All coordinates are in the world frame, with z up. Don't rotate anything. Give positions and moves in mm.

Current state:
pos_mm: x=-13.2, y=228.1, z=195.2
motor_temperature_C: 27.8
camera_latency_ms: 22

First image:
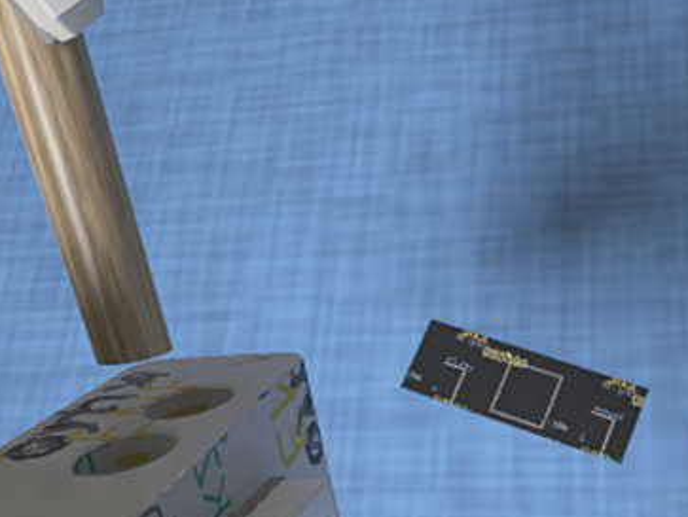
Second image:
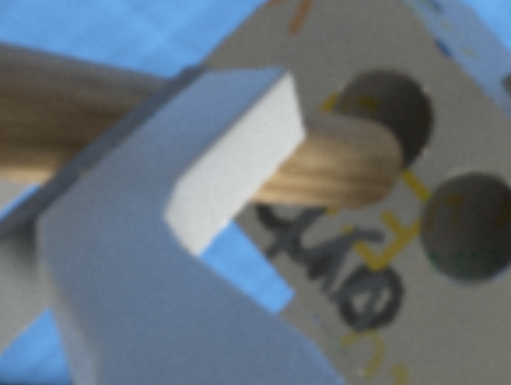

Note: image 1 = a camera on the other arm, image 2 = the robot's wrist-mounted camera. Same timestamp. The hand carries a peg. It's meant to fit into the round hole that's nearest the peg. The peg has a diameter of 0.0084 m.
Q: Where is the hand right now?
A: x=-13.2, y=228.1, z=195.2
